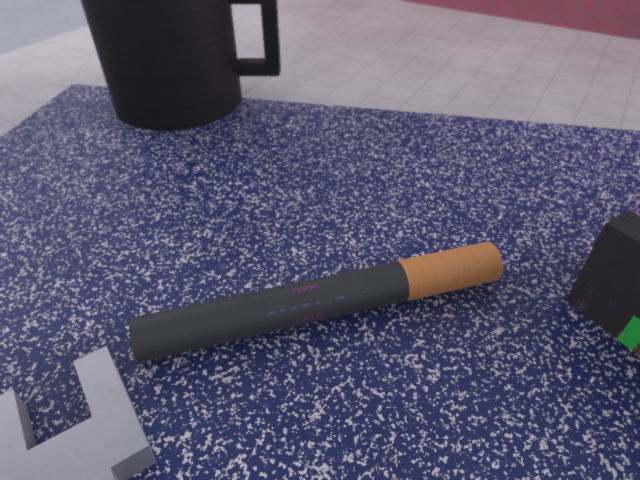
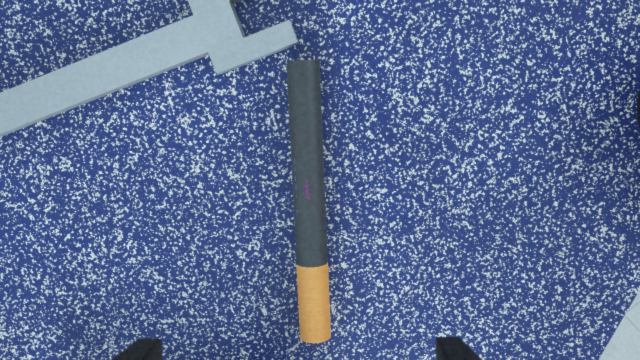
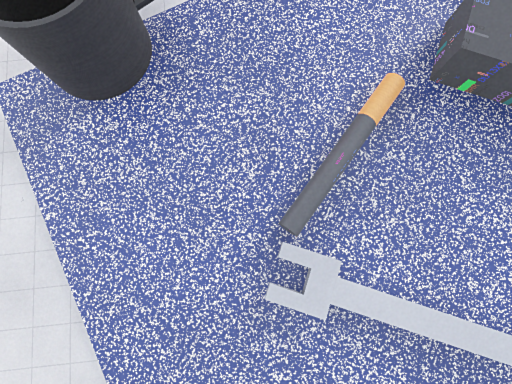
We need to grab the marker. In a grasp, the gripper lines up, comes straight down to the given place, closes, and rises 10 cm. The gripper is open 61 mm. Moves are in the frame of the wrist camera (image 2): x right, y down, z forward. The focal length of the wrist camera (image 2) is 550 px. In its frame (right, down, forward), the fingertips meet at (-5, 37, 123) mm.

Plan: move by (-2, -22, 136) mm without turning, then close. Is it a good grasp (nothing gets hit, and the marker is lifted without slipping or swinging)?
No

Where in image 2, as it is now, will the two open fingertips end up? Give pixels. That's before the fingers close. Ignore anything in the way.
(240, 212) and (370, 210)
